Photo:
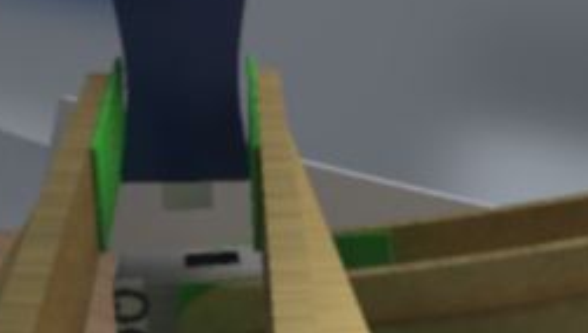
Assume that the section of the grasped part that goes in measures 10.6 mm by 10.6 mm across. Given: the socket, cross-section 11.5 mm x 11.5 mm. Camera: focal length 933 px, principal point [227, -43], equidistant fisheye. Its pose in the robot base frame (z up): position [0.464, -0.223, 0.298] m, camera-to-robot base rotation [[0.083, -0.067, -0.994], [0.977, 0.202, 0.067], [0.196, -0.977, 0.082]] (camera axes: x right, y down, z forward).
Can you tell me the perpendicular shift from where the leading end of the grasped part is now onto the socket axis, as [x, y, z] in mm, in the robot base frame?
[-0.7, 3.9, 1.1]

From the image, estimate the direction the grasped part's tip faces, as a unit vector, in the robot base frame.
[-0.04, 0.23, -0.97]

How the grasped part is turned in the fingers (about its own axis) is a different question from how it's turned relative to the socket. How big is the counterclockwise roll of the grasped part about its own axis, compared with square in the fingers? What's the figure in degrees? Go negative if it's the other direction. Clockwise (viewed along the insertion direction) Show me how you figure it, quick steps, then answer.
Across its tip, its midline runs from [165, 204] to [212, 203]
Square in the fingers, that would run from [165, 204] to [212, 203]
So it's rolled about 0°
Answer: 0

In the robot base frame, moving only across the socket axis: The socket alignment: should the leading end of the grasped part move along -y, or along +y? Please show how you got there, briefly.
Move right ≈ 4.0 mm, along [0.04, 0.96, 0.26]
Move to the far side ≈ 0.8 mm, along [-1.00, 0.04, 0.00]
y: 4.0 × 0.96 + 0.8 × 0.04 = 3.9 mm
Answer: +y

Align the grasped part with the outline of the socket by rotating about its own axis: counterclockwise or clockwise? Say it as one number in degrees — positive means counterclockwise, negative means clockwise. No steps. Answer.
+3

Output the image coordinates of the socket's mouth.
[211, 258]

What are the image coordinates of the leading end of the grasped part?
[189, 203]

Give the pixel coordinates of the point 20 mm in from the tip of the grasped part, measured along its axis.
[185, 113]

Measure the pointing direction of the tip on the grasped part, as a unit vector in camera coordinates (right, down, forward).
[0.03, 1.00, -0.03]

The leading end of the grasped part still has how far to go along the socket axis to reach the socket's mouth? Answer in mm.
12.9 mm

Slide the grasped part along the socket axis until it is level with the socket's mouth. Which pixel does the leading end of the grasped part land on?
[193, 261]

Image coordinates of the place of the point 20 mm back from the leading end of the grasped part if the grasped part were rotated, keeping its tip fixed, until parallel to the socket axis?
[182, 112]
